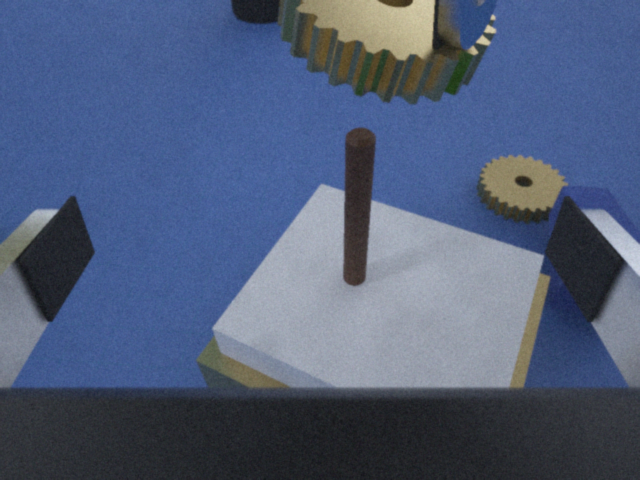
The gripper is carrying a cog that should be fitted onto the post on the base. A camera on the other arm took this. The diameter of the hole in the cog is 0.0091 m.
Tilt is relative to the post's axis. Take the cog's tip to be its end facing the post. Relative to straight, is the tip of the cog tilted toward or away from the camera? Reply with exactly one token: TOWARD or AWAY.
AWAY
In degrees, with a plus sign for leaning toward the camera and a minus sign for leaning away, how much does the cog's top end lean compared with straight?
+5°
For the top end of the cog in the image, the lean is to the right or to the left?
right
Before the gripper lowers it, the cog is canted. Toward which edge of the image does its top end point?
Right
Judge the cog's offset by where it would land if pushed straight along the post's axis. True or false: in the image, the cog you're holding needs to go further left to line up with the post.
True
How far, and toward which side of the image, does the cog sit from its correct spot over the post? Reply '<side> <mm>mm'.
right 2.9mm
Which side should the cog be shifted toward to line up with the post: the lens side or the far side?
the lens side
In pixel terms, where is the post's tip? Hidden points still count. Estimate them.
[360, 133]
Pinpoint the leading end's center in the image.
[378, 37]
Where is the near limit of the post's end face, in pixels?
[360, 140]
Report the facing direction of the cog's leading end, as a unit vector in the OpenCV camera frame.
[-0.17, 0.57, 0.80]
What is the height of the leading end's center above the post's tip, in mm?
23.9
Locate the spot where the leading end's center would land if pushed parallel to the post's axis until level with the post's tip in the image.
[372, 129]
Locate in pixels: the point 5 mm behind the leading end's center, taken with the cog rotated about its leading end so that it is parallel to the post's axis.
[380, 13]
